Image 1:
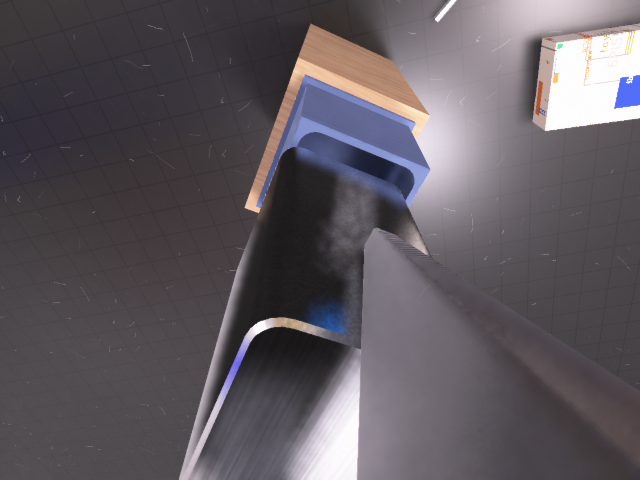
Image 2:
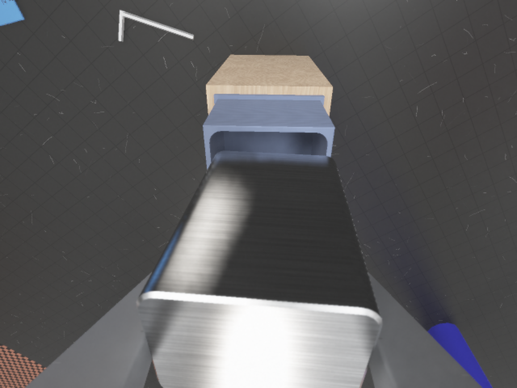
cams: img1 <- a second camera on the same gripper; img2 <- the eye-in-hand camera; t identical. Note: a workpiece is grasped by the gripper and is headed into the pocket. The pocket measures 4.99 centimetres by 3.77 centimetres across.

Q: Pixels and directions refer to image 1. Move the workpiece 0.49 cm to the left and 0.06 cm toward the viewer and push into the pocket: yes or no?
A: No. That move goes the wrong way. Swing the workpiece's tail end 2° to the left and 3° away from the viewer, pivoting on its leading end. Move the workpiece 0.49 cm to the right and 0.06 cm toward the viewer. Then slide it straight in.
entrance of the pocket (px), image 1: (331, 218)
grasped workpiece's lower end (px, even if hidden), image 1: (315, 236)
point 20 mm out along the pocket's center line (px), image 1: (331, 253)
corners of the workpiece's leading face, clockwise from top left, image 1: (288, 144), (403, 190), (336, 311), (235, 278)
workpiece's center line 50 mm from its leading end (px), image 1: (317, 356)
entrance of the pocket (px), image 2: (267, 172)
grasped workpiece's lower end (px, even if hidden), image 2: (272, 193)
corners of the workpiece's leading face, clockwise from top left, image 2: (215, 151), (335, 157), (324, 230), (219, 223)
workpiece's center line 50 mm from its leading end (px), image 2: (263, 281)
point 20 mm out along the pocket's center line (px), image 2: (267, 196)
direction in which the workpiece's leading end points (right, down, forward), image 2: [0.08, -0.52, 0.85]
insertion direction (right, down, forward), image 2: [0.02, -0.53, 0.85]
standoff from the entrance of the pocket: 1.04 cm
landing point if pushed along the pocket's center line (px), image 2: (272, 181)
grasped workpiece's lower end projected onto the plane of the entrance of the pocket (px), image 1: (316, 220)
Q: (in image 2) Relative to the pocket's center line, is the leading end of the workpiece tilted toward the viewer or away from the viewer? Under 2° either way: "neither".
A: neither
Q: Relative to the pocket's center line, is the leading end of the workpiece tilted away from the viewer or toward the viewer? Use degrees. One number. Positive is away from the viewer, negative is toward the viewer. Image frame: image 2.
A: 1
